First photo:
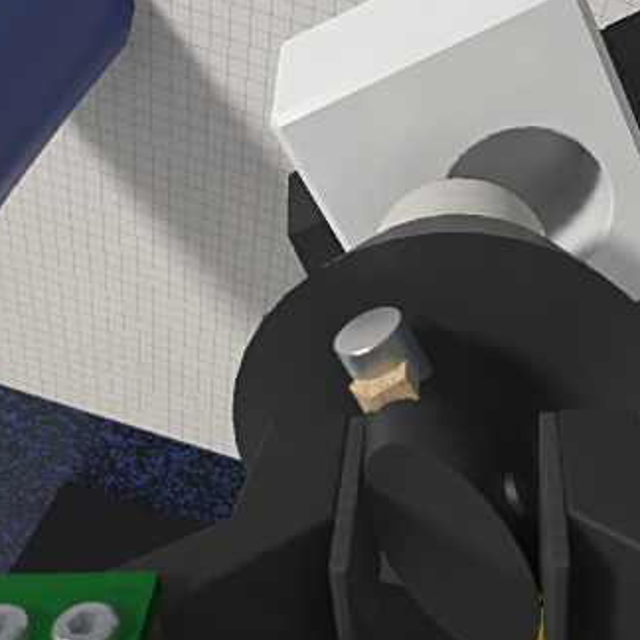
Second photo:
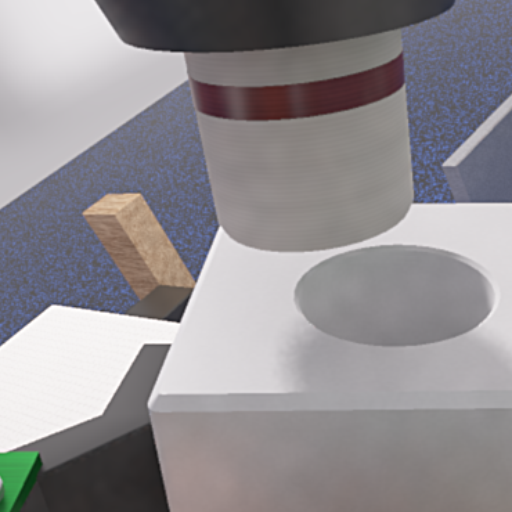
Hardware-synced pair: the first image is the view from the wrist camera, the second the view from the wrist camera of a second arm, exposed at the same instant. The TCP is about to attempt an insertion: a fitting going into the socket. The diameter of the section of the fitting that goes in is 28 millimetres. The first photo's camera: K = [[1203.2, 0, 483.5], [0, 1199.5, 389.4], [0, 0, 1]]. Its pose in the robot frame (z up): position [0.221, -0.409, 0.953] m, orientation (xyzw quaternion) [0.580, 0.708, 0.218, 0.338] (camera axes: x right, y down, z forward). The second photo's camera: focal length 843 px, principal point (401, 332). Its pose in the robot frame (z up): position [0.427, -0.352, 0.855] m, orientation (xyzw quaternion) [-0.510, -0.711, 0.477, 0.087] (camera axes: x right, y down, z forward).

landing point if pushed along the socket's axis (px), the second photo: (321, 280)
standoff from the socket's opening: 11.1 mm
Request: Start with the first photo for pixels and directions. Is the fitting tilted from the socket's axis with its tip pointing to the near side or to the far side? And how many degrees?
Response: far side, 1°
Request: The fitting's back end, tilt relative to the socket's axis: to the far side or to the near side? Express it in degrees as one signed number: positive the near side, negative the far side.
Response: 1
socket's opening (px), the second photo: (396, 290)
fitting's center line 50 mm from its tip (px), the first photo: (457, 445)
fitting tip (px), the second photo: (317, 212)
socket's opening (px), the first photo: (525, 210)
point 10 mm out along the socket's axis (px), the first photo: (532, 239)
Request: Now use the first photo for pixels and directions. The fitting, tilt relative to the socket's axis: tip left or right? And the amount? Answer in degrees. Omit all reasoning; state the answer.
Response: right, 5°
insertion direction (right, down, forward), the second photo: [0.01, 0.85, 0.53]
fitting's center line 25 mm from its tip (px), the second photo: (291, 32)
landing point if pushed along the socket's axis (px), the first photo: (456, 222)
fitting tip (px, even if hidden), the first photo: (461, 254)
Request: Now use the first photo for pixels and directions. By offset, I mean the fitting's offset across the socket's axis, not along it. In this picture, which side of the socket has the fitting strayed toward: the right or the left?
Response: It has strayed toward the left.
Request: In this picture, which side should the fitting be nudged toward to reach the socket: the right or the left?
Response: It should be nudged toward the right.
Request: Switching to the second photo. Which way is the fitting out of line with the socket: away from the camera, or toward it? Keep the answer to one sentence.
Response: It is out of line away from the camera.
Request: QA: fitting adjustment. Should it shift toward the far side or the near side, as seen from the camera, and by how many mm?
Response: Near side, 3.9 mm
